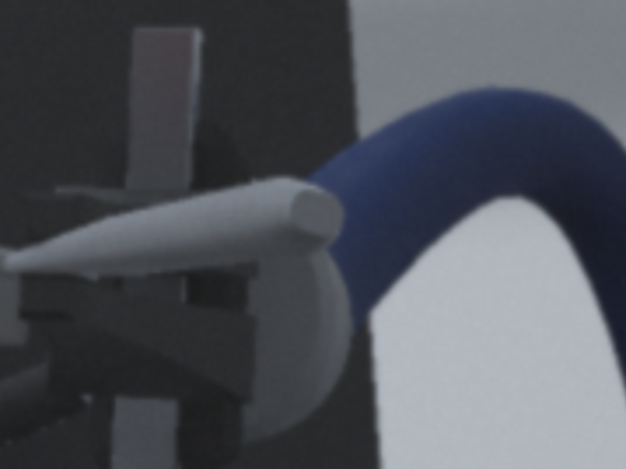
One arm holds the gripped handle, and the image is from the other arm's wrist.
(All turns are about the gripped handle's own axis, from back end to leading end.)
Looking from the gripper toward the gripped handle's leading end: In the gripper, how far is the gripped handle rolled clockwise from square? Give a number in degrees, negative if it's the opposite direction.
-9
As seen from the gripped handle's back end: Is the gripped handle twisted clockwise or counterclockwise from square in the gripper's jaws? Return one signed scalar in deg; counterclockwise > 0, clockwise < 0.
9
